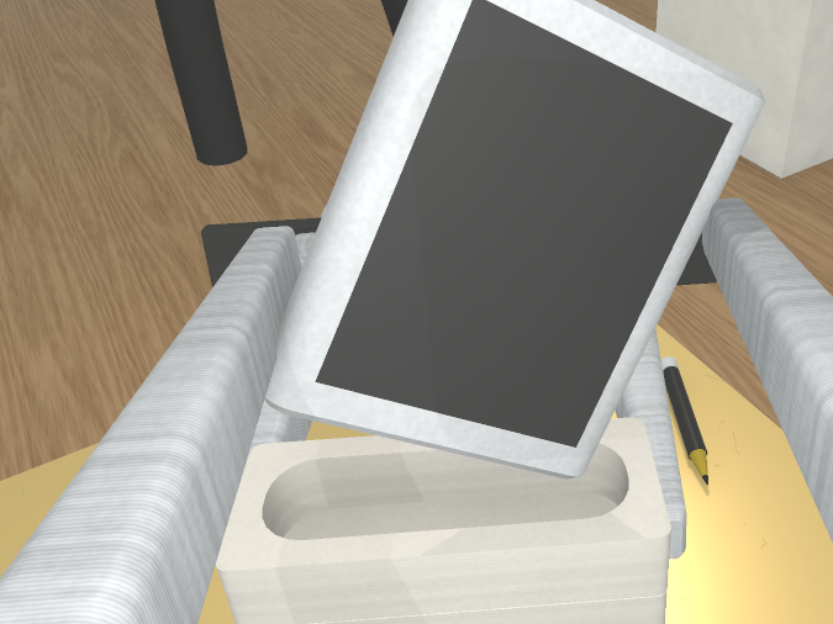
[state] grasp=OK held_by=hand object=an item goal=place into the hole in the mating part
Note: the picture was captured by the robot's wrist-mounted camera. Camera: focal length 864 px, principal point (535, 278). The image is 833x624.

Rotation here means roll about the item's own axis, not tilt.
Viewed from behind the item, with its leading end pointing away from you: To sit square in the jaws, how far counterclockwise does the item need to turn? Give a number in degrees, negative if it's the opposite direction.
-18.7

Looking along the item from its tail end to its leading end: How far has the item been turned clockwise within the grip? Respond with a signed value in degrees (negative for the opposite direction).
-18.7

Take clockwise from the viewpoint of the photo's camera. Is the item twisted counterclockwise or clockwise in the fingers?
Counterclockwise

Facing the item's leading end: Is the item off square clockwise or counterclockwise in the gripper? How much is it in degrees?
Clockwise, 18.7 degrees
